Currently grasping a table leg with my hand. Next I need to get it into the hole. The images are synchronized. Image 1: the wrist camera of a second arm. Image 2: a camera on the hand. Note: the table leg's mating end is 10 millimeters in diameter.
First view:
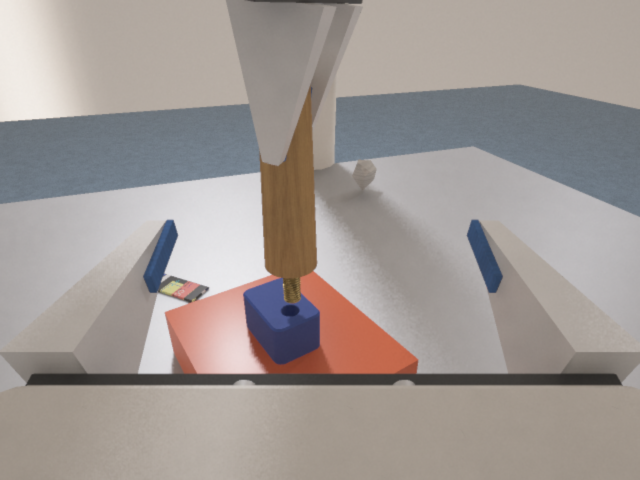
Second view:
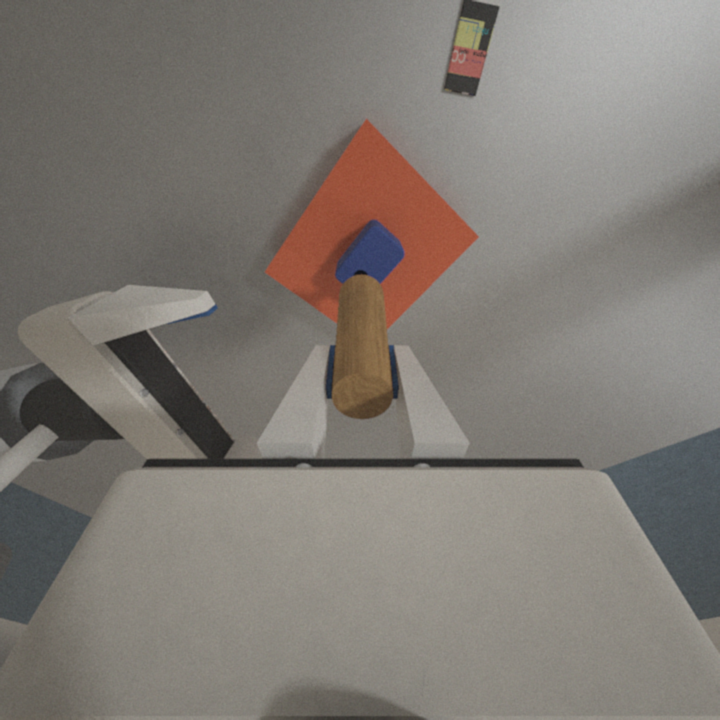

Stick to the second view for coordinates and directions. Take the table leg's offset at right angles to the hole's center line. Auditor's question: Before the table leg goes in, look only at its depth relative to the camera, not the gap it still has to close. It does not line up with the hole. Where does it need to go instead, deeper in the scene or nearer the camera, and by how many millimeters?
Nearer the camera, 1.5 mm

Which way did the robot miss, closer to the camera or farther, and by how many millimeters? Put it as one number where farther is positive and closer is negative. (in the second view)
+1.5 mm

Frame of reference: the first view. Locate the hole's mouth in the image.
[290, 310]

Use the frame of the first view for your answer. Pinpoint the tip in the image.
[292, 298]

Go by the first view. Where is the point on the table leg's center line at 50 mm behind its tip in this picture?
[289, 219]

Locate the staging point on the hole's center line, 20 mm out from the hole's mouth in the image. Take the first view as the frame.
[288, 281]

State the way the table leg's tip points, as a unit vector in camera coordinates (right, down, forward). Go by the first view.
[0.00, 0.87, 0.48]

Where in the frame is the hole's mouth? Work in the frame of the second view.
[360, 277]

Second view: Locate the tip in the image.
[361, 283]

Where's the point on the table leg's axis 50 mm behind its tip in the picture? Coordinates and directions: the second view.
[361, 315]

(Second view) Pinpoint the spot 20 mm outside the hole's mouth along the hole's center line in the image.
[360, 287]

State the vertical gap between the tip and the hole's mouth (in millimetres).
8.3 mm

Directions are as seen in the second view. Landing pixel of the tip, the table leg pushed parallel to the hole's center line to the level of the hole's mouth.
[361, 279]

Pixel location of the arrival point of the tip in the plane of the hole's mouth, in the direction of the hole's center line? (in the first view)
[292, 310]
